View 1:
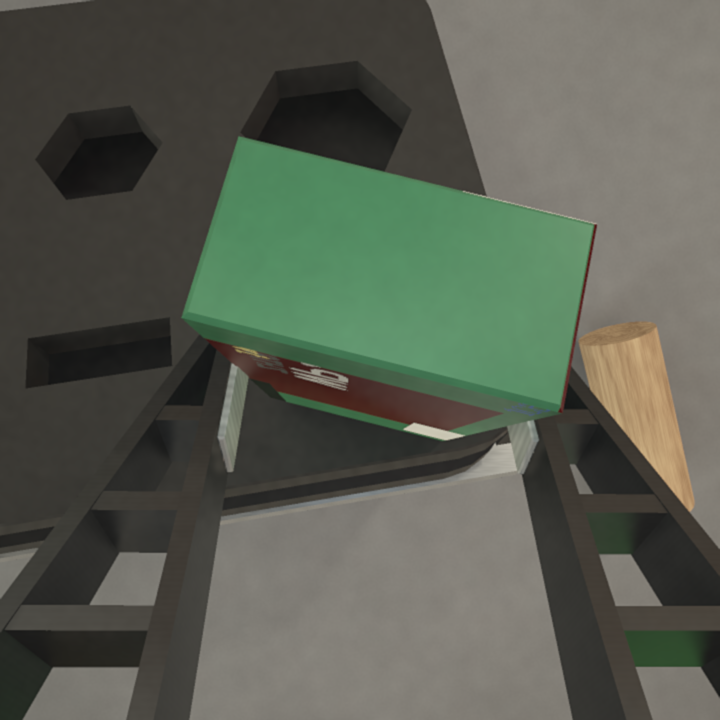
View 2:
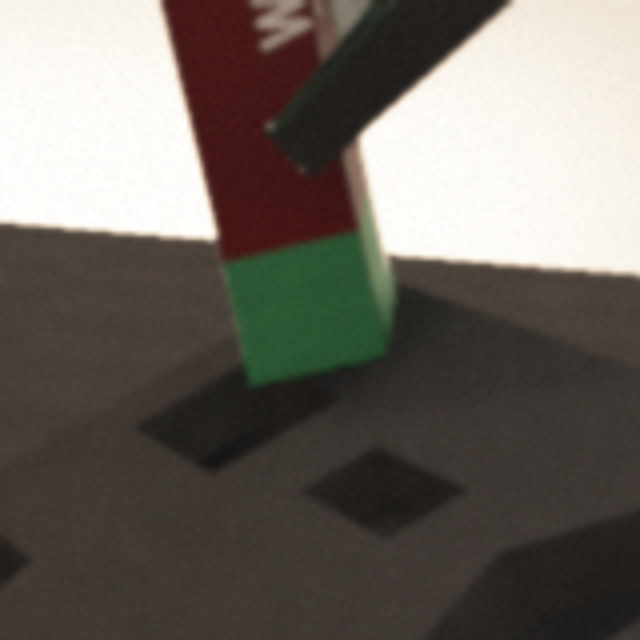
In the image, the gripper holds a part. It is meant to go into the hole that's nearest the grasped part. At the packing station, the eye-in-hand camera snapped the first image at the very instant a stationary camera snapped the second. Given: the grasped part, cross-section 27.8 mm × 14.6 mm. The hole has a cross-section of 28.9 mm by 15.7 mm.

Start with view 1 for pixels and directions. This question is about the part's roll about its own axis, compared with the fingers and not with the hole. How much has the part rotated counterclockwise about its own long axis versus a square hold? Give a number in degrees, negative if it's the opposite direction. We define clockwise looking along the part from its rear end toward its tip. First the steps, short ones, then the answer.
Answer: Across its tip, its midline runs from (286, 354) to (448, 395)
Square in the fingers, that would run from (283, 374) to (450, 376)
So it's rolled about 14° clockwise
Final answer: -14

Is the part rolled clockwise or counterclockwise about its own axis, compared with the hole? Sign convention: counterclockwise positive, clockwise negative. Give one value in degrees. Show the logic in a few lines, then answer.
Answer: Across its tip, its midline runs from (286, 354) to (448, 395)
Matched to the hole, that would run from (283, 388) to (449, 362)
So it's rolled about 23° clockwise
Final answer: -23

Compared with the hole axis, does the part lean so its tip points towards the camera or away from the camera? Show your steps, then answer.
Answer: Tip at (367, 375)
50 mm back along its center line: (393, 275)
If it were straight, that would be at (372, 160)
The difference has a component of 106.8 px towards the camera
At about 10.8 px/mm, that's 106.8 / 10.8 = 9.9 mm
Its rear end leans asin(9.9 / 50) = 11° that way, so its tip points away from the camera
Final answer: away

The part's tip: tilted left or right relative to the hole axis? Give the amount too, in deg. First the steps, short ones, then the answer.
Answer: Tip at (367, 375)
50 mm back along its center line: (393, 275)
If it were straight, that would be at (372, 160)
The difference has a component of 21.2 px right
At about 12.89 px/mm, that's 21.2 / 12.89 = 1.6 mm
Its rear end leans asin(1.6 / 50) = 2° that way, so its tip points left
Final answer: 2° left

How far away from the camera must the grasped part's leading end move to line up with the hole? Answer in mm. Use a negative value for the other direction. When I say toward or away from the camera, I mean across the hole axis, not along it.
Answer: 12.4

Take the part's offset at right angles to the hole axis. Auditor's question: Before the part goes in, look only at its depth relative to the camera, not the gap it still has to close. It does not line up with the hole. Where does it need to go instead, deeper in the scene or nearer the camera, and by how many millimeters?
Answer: Deeper in the scene, 12.4 mm

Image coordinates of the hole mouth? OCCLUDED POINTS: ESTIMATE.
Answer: (362, 312)

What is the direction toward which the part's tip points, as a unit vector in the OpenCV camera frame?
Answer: [-0.03, 0.18, 0.98]

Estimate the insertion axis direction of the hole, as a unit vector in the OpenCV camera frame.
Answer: [0.00, 0.37, 0.93]

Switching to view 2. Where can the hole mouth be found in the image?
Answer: (233, 414)

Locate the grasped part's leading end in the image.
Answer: (325, 339)

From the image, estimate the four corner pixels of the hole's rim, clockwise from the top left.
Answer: (132, 427), (251, 358), (341, 399), (213, 474)

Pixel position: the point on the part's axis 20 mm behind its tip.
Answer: (284, 157)

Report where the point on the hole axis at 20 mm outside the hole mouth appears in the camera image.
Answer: (155, 250)

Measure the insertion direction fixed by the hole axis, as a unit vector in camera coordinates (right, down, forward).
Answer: [0.45, 0.79, 0.42]

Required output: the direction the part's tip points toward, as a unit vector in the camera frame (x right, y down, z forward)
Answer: [0.26, 0.87, 0.41]

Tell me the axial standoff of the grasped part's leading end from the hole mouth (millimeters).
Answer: 2.4

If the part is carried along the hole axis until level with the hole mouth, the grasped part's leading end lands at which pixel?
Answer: (334, 359)

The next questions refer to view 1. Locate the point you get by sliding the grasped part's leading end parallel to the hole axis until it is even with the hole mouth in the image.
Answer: (367, 380)

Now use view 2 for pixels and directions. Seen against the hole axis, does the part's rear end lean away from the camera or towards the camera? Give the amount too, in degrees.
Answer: 3° away
